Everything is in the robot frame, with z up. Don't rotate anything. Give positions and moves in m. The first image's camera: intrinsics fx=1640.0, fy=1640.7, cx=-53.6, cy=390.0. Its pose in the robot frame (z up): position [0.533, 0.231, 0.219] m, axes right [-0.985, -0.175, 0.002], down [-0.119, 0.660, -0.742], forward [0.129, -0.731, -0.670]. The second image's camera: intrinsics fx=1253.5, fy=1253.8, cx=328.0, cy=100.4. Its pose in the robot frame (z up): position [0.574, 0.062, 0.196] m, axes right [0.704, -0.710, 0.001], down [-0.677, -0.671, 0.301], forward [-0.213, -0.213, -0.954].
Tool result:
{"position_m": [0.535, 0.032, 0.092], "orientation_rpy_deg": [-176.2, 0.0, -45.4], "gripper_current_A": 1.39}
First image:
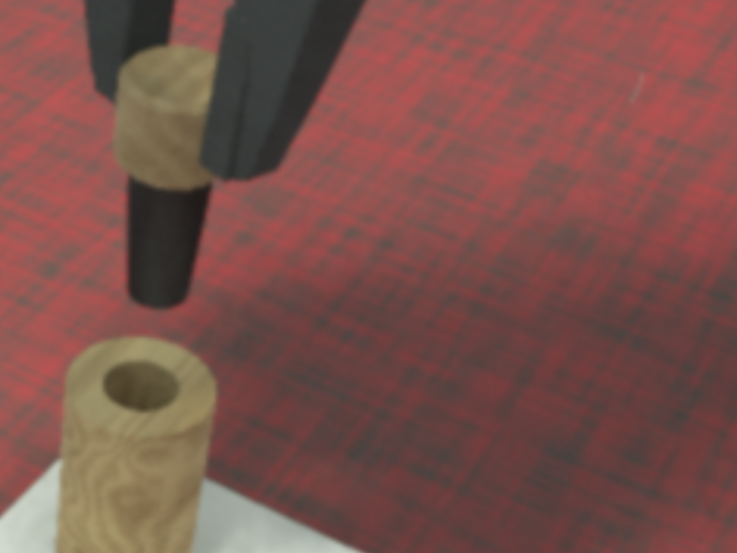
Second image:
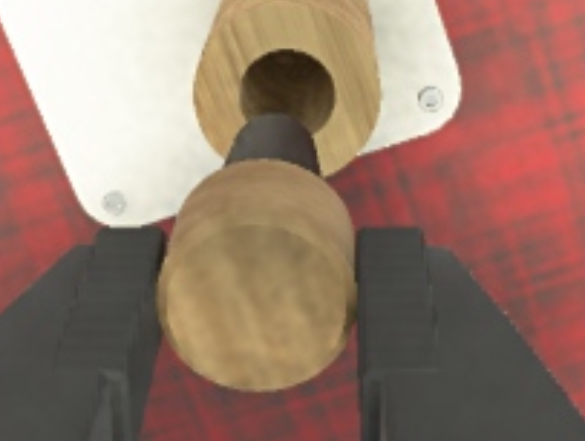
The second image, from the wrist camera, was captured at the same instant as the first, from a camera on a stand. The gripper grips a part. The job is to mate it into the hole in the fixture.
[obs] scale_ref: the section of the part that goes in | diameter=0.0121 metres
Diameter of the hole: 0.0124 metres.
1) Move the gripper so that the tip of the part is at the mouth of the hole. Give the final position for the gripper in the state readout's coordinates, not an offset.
[0.536, 0.032, 0.072]
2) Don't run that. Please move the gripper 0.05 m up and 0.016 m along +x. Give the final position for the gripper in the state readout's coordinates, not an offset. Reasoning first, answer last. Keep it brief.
Now at [0.535, 0.032, 0.092]
Move by [0.016, 0.000, 0.050]
x: 0.535 + 0.016 = 0.551
y: 0.032 + 0.000 = 0.032
z: 0.092 + 0.050 = 0.142
Answer: [0.551, 0.032, 0.142]
